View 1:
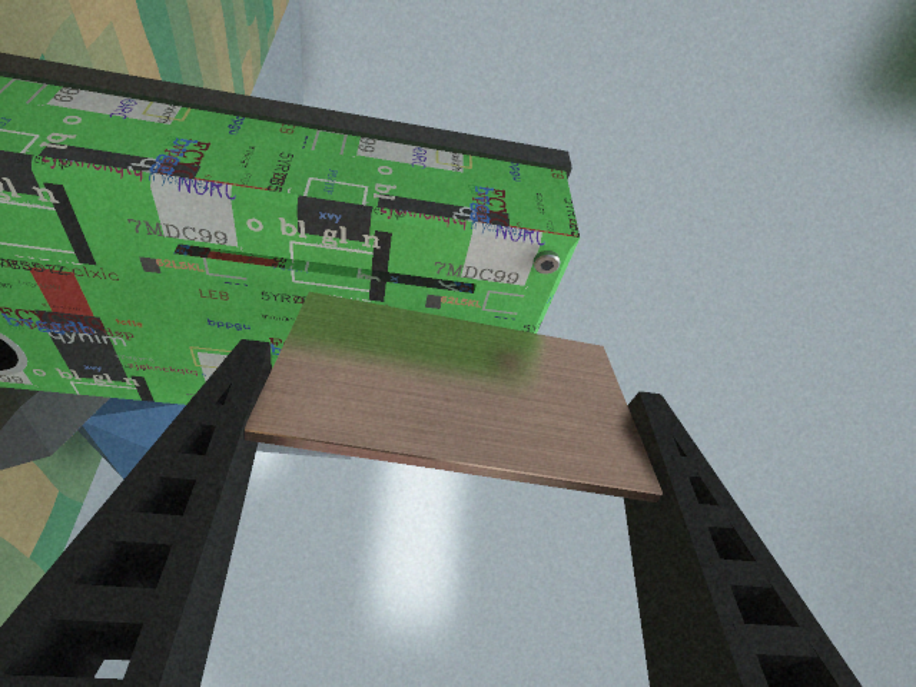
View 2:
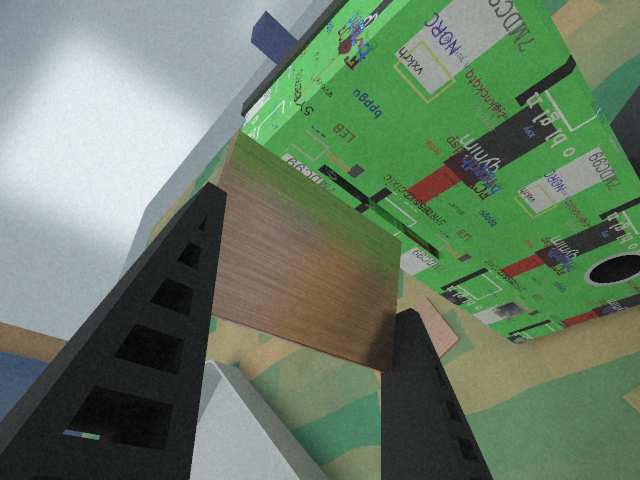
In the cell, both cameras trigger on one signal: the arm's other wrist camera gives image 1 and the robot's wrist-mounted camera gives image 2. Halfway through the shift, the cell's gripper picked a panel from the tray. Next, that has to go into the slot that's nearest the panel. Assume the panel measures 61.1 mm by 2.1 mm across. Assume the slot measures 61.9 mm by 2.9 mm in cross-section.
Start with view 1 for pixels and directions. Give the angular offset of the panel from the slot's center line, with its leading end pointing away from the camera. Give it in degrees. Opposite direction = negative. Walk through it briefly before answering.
If it were straight, the panel would be seen about 48° from end-on
It's seen about 31° from end-on
Its rear end leans 48 - 31 = 17° toward the camera, so its leading end points away from the camera
Answer: 17

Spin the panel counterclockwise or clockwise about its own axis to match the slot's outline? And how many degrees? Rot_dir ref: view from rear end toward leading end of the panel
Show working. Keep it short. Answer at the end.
Across its leading end, its midline runs from (311, 296) to (599, 349)
Matched to the slot, that would run from (311, 300) to (600, 345)
So it's rolled about 2° clockwise
Answer: 2° counterclockwise

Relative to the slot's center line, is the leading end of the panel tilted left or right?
Right

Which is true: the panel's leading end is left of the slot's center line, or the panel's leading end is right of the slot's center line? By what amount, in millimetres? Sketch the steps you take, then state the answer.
Leading end at (459, 323), slot at (329, 269)
Gap along the axis ≈ 9.9 mm
Pushed straight in, it lands at (459, 289)
Its miss has a component of 131.7 px right
Scale that way ≈ 4.76 px/mm
Offset = 131.7 / 4.76 = 27.7 mm
Answer: 27.7 mm right

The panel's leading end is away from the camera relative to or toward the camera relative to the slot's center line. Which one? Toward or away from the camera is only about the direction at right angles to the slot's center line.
Away

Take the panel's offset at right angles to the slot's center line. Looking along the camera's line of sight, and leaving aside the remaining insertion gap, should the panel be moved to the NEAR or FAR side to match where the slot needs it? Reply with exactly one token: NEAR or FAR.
NEAR
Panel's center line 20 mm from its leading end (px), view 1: (460, 383)
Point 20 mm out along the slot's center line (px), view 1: (313, 343)
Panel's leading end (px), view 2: (331, 195)
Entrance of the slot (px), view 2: (390, 218)
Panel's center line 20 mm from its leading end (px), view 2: (319, 264)
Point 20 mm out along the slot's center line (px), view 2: (398, 269)
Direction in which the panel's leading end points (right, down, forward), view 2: [0.16, -0.89, 0.42]
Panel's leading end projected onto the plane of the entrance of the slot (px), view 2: (331, 171)
